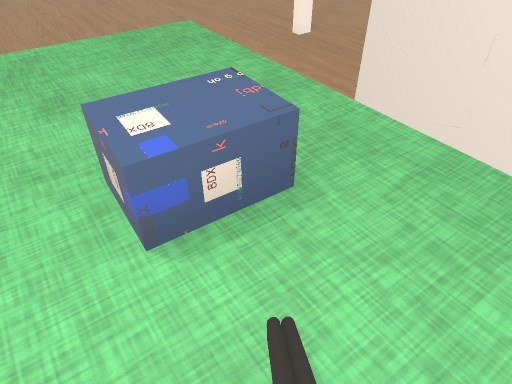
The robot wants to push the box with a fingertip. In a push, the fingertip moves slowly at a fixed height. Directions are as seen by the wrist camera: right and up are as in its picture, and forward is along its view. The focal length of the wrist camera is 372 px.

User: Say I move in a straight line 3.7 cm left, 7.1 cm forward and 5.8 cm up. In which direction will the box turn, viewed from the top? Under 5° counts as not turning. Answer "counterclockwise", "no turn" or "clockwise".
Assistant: no turn
